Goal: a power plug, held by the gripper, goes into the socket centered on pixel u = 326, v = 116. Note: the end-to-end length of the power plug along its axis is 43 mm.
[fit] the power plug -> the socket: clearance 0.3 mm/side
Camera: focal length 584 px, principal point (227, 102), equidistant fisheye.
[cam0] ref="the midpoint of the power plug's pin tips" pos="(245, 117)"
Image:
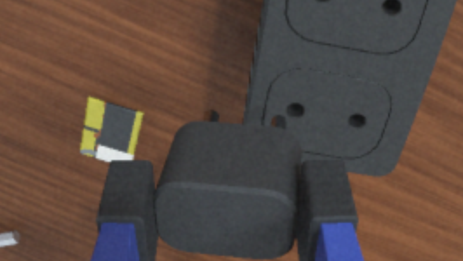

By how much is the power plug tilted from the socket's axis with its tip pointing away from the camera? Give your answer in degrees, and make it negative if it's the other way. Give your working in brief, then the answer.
Tip at (245, 117)
30 mm back along its center line: (231, 187)
If it were straight, that would be at (234, 190)
The difference has a component of 2.3 px toward the camera
At about 3.05 px/mm, that's 2.3 / 3.05 = 0.8 mm
Its rear end leans asin(0.8 / 30) = 2° that way, so its tip points away from the camera
Answer: 2
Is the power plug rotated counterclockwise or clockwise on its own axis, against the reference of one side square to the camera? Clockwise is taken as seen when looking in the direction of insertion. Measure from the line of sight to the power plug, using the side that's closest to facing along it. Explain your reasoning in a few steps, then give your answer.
Across its tip, its midline runs from (204, 114) to (286, 121)
Square to the camera, that would run from (204, 109) to (285, 125)
So it's rolled about 8° counterclockwise
Answer: counterclockwise
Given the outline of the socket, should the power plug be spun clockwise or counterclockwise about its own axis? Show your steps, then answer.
Across its tip, its midline runs from (204, 114) to (286, 121)
Matched to the socket, that would run from (204, 110) to (285, 125)
So it's rolled about 8° counterclockwise
Answer: clockwise
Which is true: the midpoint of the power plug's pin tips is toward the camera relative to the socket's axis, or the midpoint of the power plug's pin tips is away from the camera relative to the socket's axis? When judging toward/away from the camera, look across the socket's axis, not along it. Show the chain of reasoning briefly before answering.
Tip at (245, 117), socket at (326, 116)
Gap along the axis ≈ 10.1 mm
Pushed straight in, it lands at (248, 97)
Its miss has a component of 14.7 px toward the camera
Scale that way ≈ 2.77 px/mm
Offset = 14.7 / 2.77 = 5.3 mm
Answer: toward
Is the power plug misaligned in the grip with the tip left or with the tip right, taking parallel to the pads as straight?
right
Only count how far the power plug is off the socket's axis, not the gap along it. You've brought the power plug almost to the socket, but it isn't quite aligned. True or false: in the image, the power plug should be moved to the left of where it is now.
False
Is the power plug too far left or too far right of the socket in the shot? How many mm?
Left, 23.5 mm
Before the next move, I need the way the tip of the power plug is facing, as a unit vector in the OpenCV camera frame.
[0.14, -0.54, 0.83]
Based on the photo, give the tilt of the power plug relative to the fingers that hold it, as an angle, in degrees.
8°
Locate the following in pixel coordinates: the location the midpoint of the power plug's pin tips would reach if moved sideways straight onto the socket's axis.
(327, 136)
